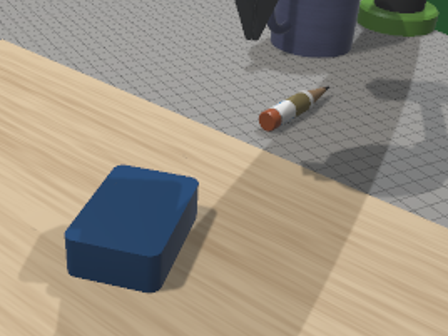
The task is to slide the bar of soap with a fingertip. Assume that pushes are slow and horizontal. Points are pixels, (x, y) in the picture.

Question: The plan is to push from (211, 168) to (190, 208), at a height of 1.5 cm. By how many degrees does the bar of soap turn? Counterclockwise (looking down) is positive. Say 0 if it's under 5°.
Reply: -12
